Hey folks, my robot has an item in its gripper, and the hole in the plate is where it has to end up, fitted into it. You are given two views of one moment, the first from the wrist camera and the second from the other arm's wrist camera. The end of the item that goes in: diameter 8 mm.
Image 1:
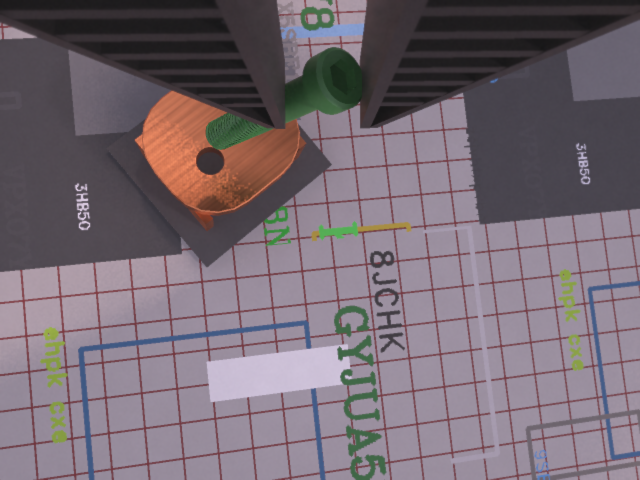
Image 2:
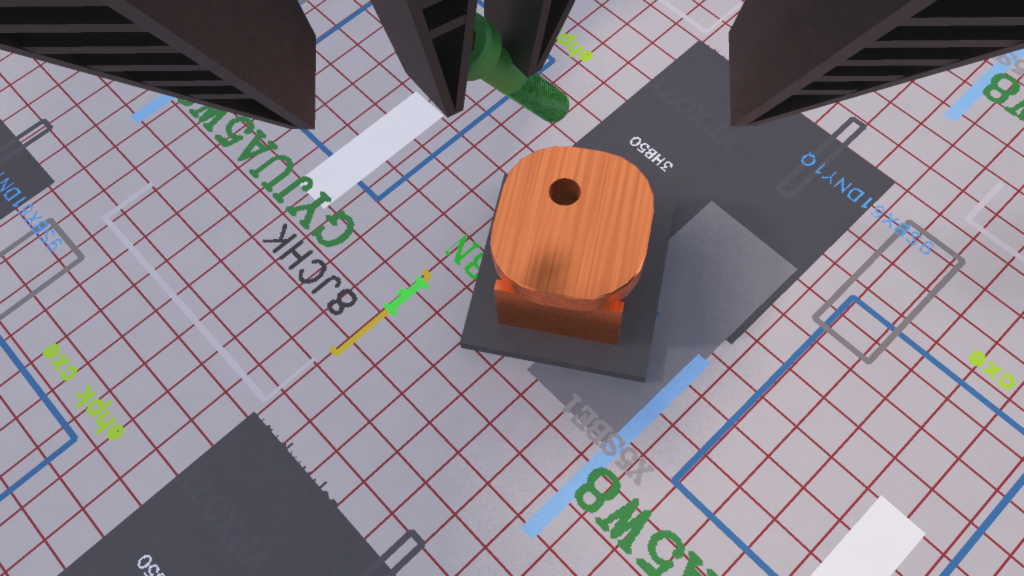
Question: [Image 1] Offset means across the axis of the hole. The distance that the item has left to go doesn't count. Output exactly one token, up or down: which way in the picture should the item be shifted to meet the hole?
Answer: up

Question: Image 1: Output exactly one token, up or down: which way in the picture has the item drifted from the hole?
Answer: down

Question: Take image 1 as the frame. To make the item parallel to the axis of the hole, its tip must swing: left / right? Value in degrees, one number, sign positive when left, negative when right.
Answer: -29.7

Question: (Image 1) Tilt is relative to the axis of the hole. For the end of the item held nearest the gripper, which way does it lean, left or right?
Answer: right

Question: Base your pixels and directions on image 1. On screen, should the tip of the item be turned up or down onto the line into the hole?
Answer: up
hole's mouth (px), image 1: (210, 161)
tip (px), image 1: (218, 135)
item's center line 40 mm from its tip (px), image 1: (315, 90)
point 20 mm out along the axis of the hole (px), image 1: (209, 146)
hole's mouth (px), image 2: (564, 191)
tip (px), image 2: (554, 106)
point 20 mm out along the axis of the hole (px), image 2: (565, 150)
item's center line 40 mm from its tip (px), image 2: (480, 55)
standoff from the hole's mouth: 3.89 cm
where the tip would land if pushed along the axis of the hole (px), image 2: (554, 193)
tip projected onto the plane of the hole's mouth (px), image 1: (218, 165)

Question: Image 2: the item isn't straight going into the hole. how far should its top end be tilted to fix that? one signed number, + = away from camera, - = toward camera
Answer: +21.6°

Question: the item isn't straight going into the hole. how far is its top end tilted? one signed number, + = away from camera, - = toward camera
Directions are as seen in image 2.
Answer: -21.6°
